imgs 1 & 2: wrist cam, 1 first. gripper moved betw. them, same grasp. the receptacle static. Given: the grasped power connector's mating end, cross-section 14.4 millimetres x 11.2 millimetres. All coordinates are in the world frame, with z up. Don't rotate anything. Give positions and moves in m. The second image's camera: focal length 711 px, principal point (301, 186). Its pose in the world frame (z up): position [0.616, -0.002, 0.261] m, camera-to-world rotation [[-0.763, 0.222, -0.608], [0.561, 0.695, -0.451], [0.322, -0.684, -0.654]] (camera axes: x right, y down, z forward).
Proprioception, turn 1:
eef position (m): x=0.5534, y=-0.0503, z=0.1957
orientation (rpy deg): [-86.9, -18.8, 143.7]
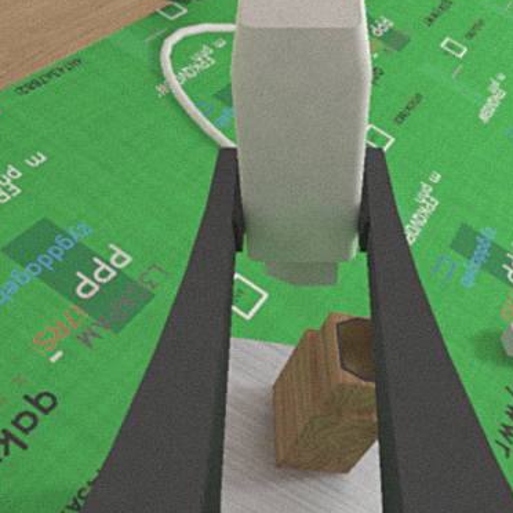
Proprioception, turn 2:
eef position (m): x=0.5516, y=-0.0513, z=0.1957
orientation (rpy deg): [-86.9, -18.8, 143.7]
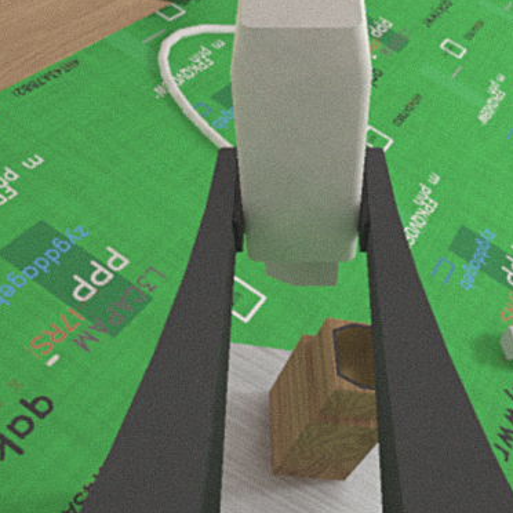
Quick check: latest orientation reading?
[-86.9, -18.8, 143.7]
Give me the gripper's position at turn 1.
x=0.5534, y=-0.0503, z=0.1957
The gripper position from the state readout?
x=0.5516, y=-0.0513, z=0.1957
